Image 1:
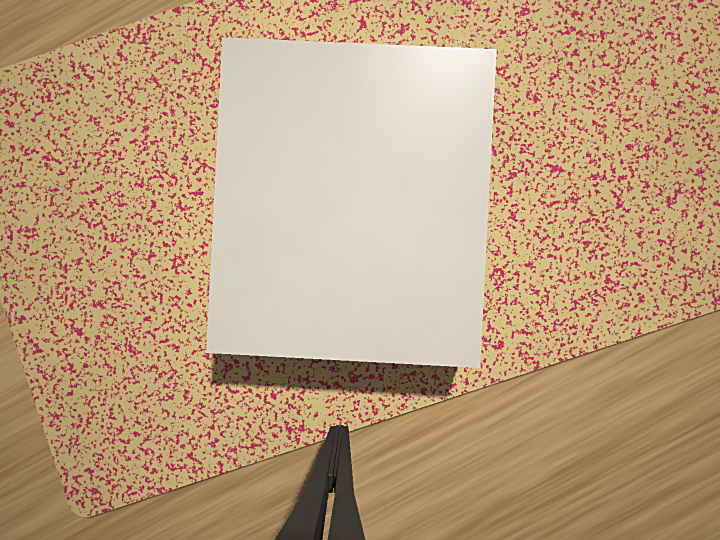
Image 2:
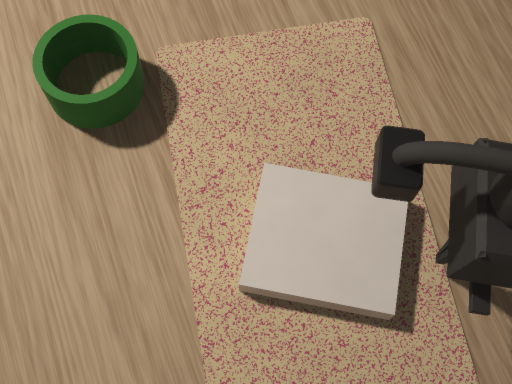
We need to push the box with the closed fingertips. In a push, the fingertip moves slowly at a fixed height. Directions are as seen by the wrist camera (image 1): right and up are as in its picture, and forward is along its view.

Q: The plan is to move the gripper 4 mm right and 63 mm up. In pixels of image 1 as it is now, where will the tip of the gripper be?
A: [348, 285]

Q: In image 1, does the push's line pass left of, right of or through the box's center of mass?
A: Through it

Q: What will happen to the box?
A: It slides along with almost no turn.
